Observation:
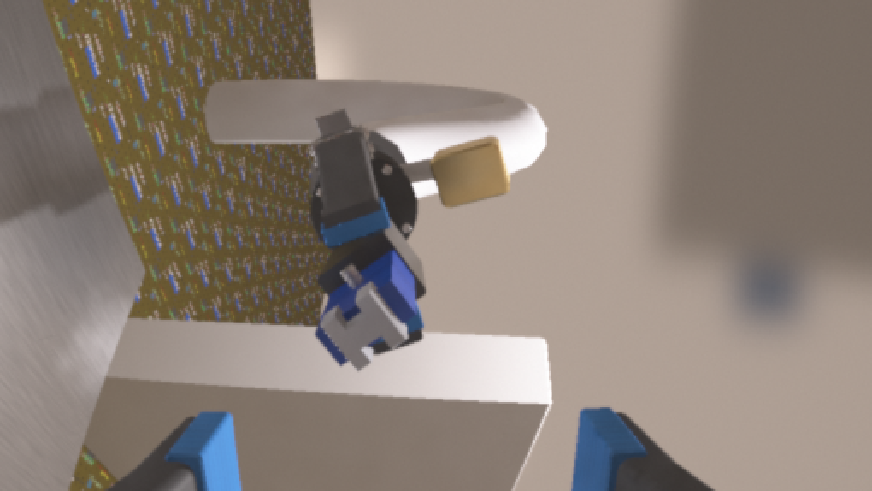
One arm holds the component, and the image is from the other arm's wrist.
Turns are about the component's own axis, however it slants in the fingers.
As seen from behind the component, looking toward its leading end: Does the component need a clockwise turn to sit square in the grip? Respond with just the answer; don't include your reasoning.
No
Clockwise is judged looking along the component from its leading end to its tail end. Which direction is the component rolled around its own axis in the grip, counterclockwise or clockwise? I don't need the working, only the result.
Counterclockwise
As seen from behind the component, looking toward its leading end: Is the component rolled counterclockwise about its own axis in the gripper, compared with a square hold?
No
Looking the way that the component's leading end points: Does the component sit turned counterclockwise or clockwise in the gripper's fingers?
Clockwise
